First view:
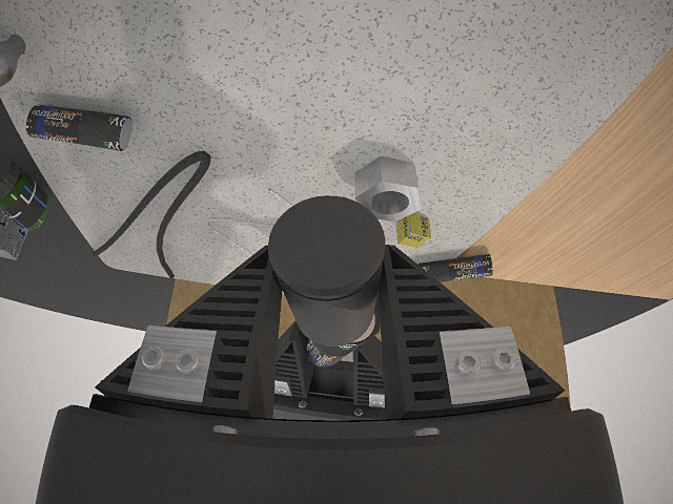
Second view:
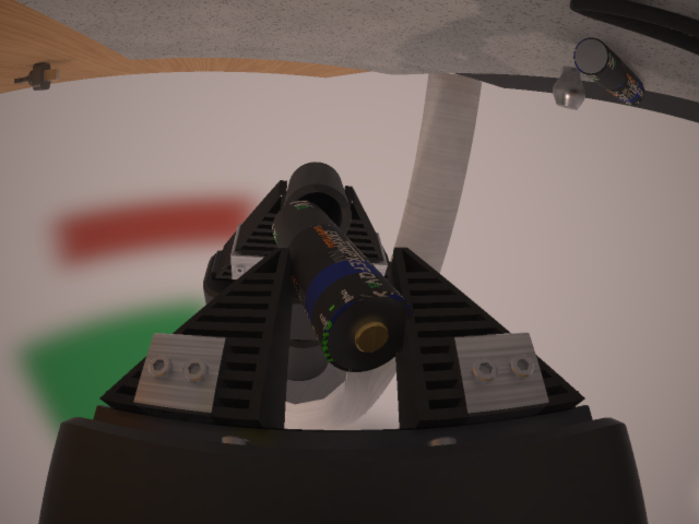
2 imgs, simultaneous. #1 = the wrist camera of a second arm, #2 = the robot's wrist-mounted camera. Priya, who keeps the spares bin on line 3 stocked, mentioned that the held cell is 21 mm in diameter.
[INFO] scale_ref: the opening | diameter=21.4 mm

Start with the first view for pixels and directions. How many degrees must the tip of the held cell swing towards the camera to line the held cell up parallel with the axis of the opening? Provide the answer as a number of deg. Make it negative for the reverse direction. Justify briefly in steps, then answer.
Tip at (352, 318)
50 mm back along its center line: (329, 343)
If it were straight, that would be at (351, 349)
The difference has a component of 6.3 px further from the camera
At about 1.82 px/mm, that's 6.3 / 1.82 = 3.5 mm
Its rear end leans asin(3.5 / 50) = 4° that way, so its tip points nearer to the camera
So: -4
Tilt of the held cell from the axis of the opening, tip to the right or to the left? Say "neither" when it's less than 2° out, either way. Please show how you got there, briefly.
Tip at (352, 318)
50 mm back along its center line: (329, 343)
If it were straight, that would be at (351, 349)
The difference has a component of 21.5 px to the left
At about 1.91 px/mm, that's 21.5 / 1.91 = 11.3 mm
Its rear end leans asin(11.3 / 50) = 13° that way, so its tip points to the right
So: right
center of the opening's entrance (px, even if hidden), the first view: (333, 308)
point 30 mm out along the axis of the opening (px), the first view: (336, 332)
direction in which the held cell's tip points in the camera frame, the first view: [0.19, -0.44, -0.88]
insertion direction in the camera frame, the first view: [-0.03, -0.50, -0.87]
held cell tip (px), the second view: (299, 227)
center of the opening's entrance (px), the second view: (316, 218)
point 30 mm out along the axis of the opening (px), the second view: (318, 249)
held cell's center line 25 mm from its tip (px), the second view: (316, 252)
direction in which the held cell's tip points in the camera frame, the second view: [-0.33, -0.41, 0.85]
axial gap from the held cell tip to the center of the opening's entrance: 12.3 mm
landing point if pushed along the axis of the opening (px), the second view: (300, 216)
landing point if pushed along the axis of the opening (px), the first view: (352, 307)
